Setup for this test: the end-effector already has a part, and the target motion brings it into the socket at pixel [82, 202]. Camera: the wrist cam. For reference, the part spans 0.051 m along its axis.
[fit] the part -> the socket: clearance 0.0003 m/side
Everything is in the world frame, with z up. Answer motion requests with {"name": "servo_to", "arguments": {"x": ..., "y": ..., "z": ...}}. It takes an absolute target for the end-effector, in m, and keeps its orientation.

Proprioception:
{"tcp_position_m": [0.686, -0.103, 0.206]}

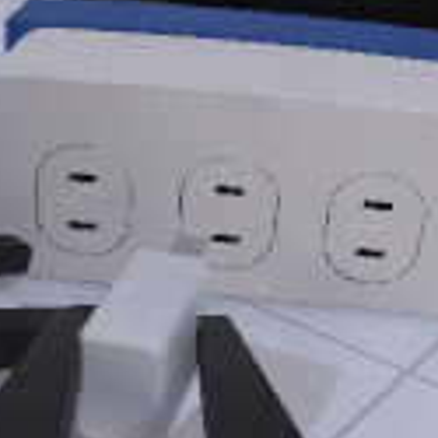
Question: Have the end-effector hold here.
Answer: {"name": "servo_to", "arguments": {"x": 0.686, "y": -0.103, "z": 0.206}}
